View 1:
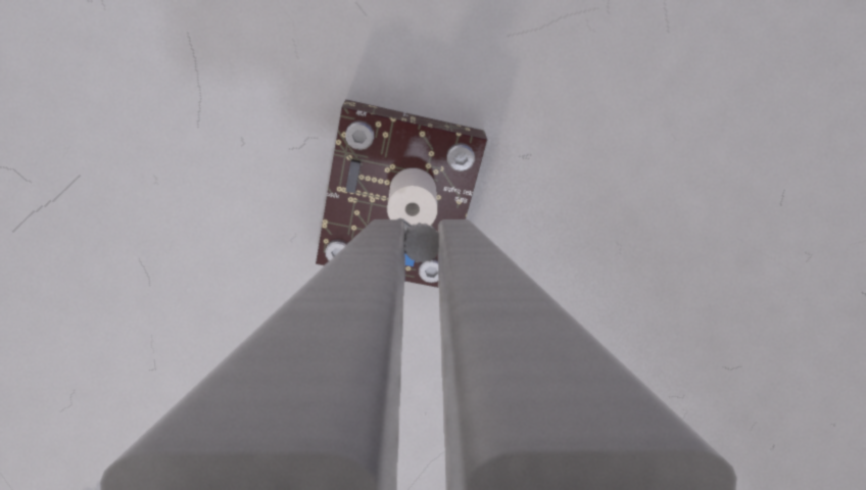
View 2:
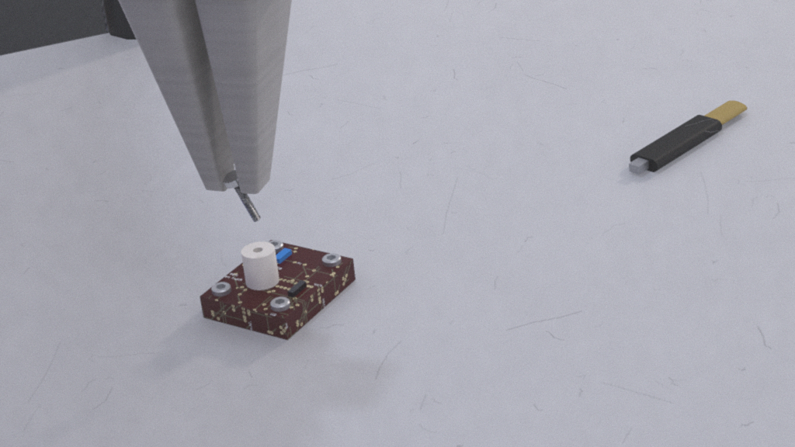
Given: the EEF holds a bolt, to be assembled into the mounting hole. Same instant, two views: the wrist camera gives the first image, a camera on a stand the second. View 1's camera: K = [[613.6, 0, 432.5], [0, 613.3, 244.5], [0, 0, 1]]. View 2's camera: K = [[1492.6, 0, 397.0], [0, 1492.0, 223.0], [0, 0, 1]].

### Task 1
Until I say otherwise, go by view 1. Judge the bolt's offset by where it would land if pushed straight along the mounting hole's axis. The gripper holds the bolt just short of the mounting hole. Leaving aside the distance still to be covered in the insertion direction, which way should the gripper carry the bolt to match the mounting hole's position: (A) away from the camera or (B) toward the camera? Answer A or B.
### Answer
A
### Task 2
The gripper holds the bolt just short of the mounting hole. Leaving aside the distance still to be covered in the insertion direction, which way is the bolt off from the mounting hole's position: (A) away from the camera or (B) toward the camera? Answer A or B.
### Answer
B
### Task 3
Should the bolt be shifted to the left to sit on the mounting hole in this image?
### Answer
No
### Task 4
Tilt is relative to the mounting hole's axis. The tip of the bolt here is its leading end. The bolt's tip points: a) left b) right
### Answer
a
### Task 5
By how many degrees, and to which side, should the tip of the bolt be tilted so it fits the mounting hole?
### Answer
14° to the right
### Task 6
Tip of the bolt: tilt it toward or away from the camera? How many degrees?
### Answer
Toward, 13°
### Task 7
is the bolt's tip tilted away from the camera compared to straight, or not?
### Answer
yes
